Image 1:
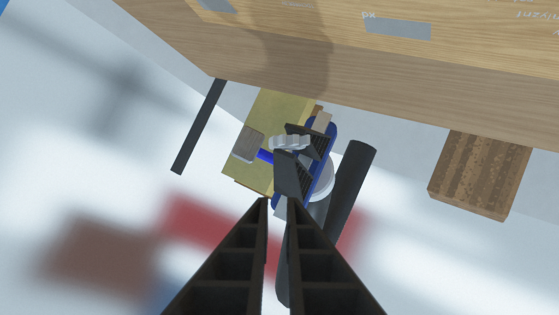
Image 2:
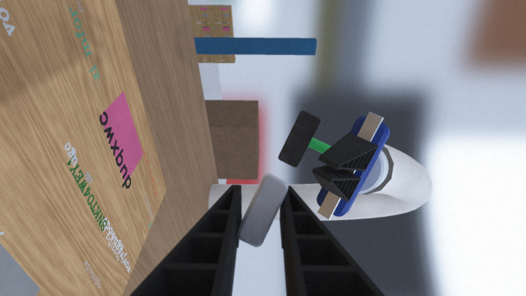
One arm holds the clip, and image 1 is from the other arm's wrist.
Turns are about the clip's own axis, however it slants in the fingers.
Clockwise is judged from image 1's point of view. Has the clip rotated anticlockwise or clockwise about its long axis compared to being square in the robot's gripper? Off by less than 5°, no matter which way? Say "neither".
Anticlockwise
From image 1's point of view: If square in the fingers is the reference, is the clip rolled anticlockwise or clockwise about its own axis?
Anticlockwise
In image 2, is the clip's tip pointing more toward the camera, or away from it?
Away
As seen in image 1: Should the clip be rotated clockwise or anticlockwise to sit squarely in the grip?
Clockwise
